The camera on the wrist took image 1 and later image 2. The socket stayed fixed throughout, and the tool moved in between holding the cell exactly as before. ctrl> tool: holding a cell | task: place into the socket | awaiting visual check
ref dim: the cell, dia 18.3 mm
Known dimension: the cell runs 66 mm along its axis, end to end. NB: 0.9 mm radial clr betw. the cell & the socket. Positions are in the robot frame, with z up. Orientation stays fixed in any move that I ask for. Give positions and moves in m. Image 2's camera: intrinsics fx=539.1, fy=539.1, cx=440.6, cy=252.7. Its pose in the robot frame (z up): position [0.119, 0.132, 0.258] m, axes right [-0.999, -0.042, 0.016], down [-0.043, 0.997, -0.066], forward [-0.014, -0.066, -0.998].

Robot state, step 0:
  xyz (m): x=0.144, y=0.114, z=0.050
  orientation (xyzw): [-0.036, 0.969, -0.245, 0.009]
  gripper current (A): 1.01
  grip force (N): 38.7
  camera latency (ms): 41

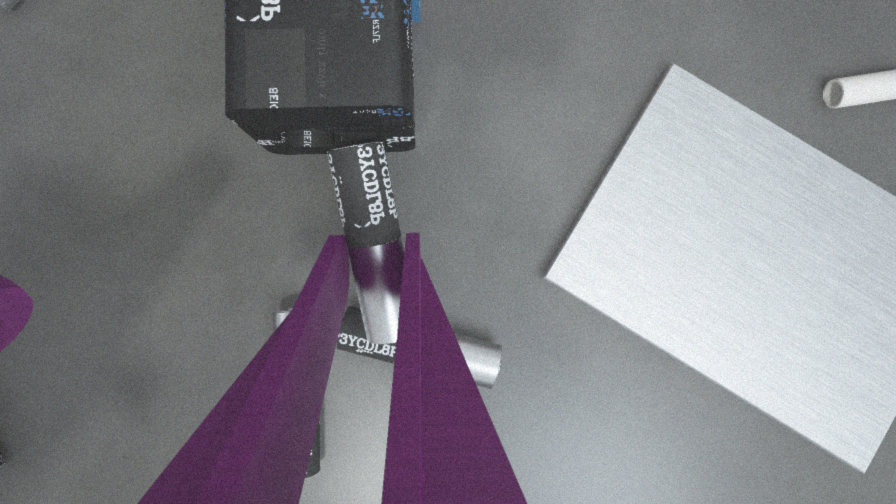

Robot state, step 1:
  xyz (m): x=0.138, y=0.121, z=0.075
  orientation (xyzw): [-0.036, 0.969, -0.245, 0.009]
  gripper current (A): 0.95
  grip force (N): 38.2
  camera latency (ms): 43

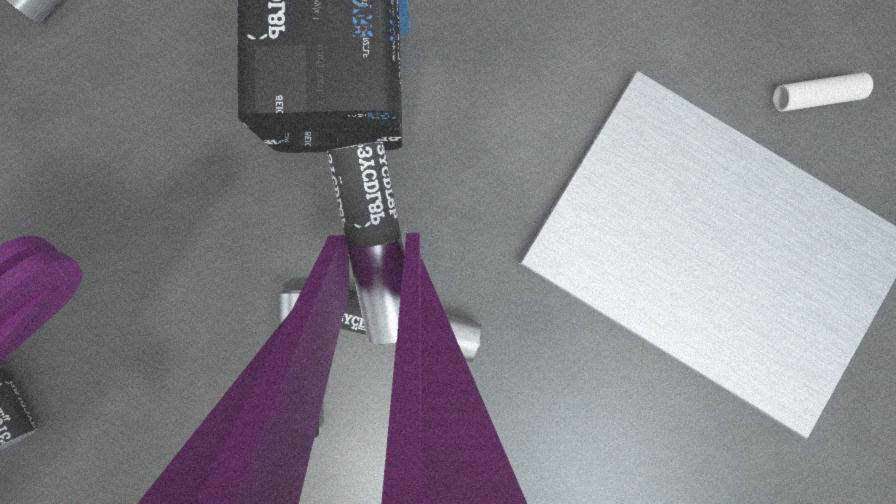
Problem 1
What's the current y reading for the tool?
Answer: 0.121
